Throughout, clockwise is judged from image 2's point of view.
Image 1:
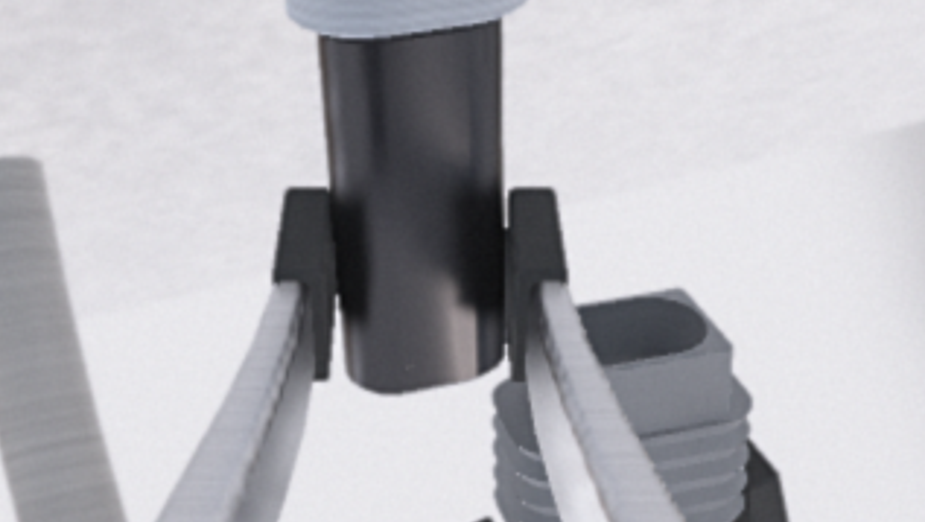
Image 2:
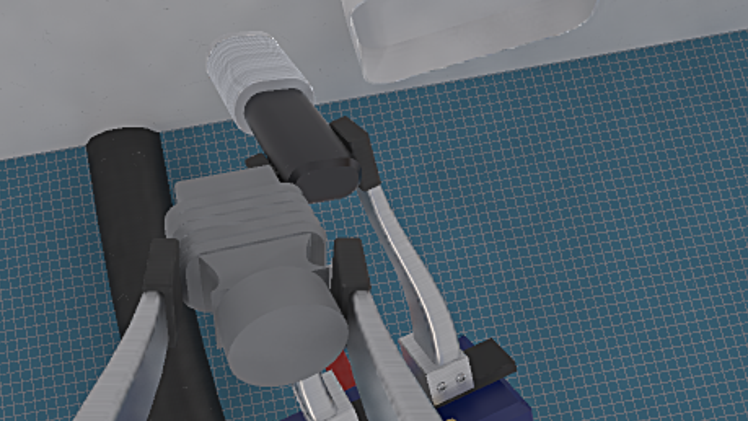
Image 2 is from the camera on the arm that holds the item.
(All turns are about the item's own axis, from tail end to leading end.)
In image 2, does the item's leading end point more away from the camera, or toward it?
Away

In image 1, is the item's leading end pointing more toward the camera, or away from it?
Toward
